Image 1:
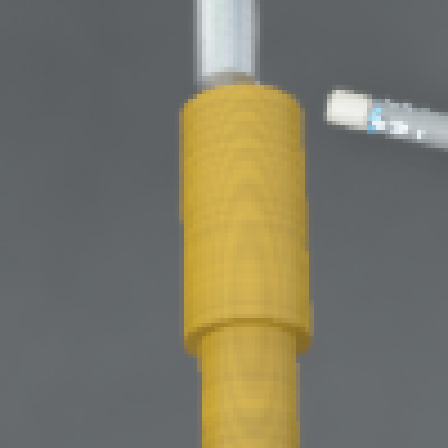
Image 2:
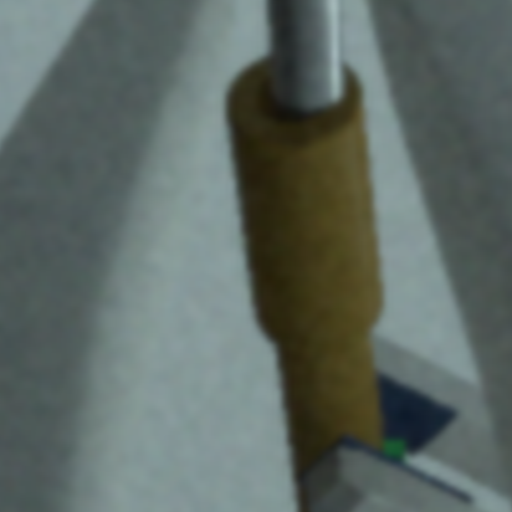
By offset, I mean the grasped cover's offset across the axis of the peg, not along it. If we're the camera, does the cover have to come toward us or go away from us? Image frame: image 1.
toward us

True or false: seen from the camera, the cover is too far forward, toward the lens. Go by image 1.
False

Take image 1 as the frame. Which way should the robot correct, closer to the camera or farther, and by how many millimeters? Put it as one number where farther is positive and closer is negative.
-1 mm

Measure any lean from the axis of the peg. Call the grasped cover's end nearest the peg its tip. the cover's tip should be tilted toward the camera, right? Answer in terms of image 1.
yes

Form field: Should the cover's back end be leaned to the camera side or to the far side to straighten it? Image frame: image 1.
The back end should be leaned 3° to the far side.

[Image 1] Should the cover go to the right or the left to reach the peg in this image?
The left

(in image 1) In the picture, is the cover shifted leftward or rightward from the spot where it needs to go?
It's shifted rightward.
